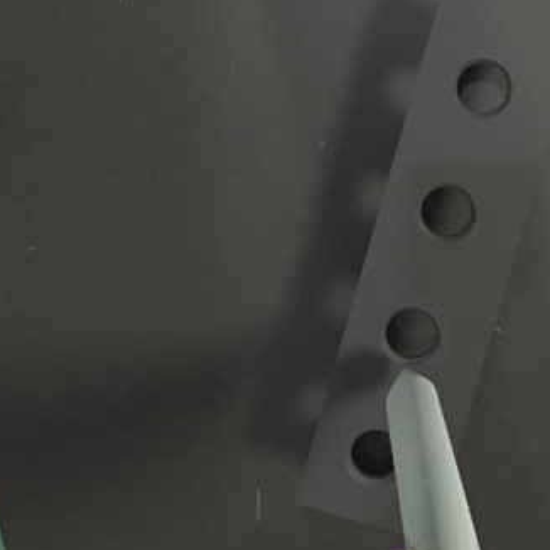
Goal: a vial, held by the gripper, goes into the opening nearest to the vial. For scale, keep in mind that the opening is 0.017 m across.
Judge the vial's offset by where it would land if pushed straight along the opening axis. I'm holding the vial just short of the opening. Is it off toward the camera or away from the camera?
It's off away from the camera.

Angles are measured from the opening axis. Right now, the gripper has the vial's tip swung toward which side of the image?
Left
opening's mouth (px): (409, 336)
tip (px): (405, 374)
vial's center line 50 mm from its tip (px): (432, 500)
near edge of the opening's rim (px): (415, 312)
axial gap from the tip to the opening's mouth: 11.5 mm
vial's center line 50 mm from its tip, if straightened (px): (378, 499)
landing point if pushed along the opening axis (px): (410, 353)
